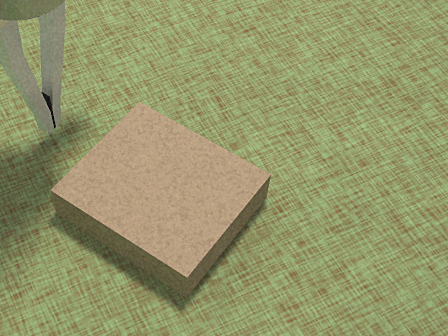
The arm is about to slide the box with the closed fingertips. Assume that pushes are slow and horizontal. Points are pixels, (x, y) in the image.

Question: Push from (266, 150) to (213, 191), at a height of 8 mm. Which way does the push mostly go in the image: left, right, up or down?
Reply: left

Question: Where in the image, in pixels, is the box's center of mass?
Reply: (161, 193)

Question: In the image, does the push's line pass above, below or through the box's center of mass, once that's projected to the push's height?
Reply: Below it

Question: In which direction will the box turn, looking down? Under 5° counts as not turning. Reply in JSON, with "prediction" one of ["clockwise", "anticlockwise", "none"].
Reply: {"prediction": "clockwise"}
